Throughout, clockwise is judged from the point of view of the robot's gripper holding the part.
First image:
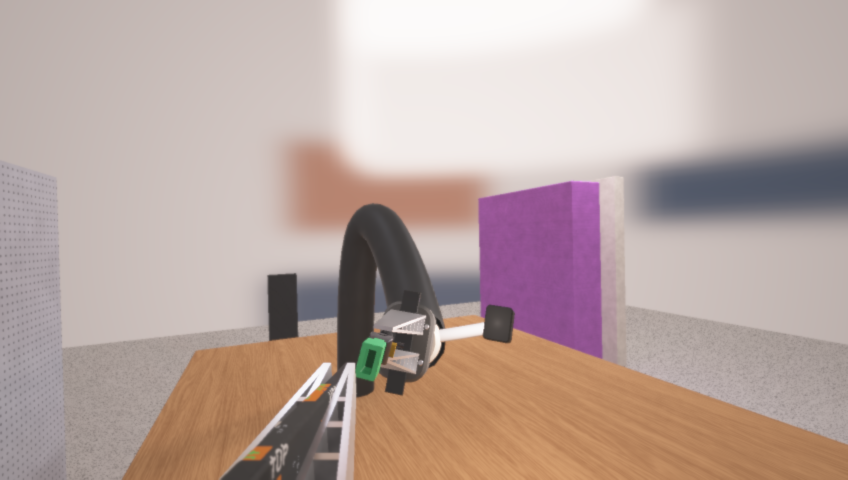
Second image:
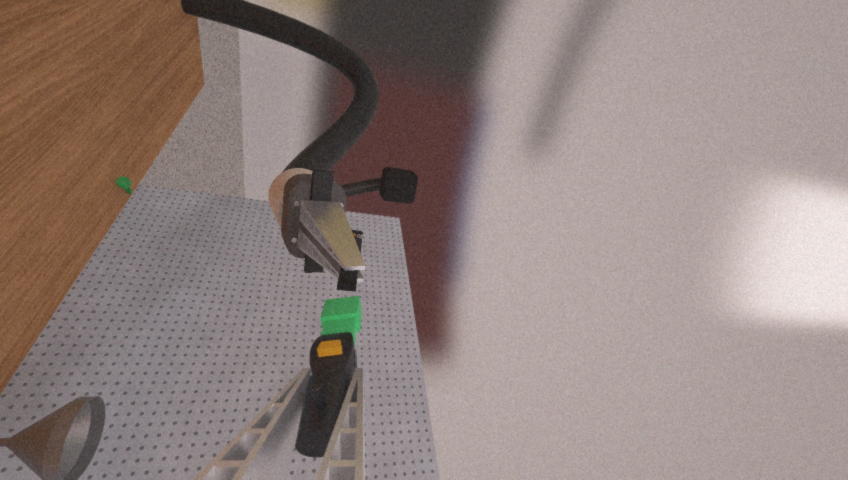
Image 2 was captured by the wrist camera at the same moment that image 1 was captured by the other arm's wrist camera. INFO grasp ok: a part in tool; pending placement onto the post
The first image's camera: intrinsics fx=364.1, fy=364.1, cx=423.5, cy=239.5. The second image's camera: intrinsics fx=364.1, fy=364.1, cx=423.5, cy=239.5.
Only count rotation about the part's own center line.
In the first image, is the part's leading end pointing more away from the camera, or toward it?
toward
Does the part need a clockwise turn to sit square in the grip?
yes
